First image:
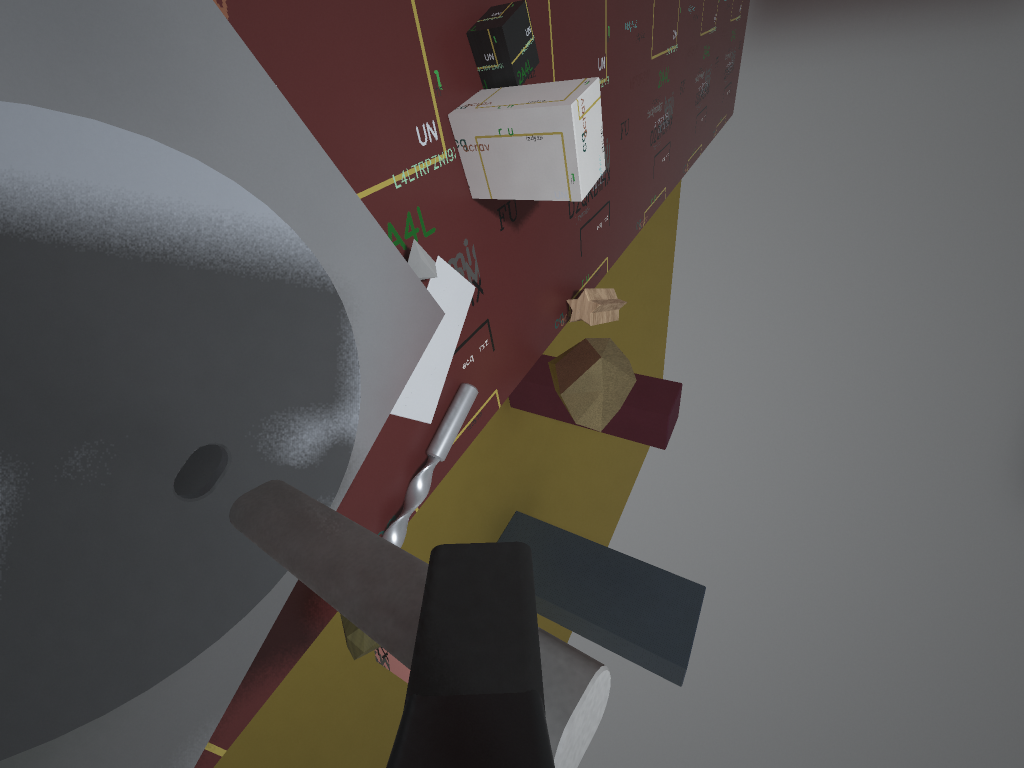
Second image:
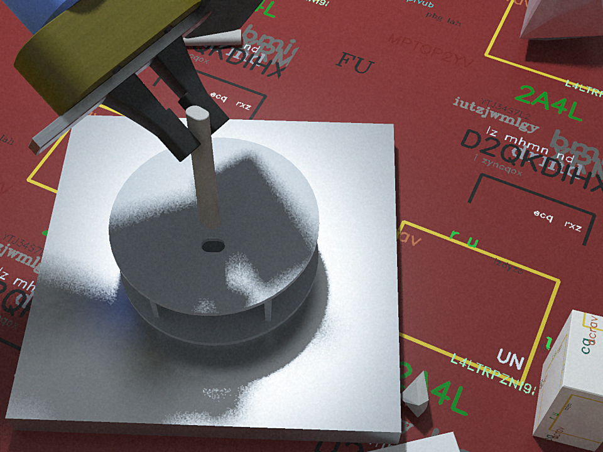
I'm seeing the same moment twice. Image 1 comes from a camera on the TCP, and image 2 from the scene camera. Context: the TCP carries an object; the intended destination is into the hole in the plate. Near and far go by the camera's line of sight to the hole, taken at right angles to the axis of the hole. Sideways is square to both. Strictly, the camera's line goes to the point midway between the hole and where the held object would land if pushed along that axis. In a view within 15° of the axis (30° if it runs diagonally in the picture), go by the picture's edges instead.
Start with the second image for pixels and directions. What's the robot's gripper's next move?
Swing the object's rear end 10° to the near side, pivoting on its leading end. Twist it 37° counterclockwise, as seen from its rear end. Then slide it straight in.

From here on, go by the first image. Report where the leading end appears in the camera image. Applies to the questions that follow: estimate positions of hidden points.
(260,504)

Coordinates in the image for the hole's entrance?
(203,472)

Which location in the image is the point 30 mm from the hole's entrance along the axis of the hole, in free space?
(282,517)

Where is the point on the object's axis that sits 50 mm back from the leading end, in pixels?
(417,609)

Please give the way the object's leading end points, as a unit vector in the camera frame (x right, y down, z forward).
[-0.79, -0.14, 0.60]

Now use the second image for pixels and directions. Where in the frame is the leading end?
(210,222)

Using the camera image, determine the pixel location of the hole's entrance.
(213,244)

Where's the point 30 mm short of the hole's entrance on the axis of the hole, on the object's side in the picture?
(208,215)

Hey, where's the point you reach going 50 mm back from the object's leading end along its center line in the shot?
(202,154)

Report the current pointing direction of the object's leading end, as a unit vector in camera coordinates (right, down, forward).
[0.01, 0.68, 0.73]

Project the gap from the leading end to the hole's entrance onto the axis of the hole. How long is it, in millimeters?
22.9 mm

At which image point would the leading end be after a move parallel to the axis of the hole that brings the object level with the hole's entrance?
(213,244)

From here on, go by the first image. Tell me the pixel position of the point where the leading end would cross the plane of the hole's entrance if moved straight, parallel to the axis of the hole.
(202,470)

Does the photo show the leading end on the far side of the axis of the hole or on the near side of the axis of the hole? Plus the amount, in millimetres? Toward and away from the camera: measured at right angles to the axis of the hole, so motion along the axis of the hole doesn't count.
near side, 0.4 mm

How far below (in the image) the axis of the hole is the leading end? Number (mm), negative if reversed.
-0.1
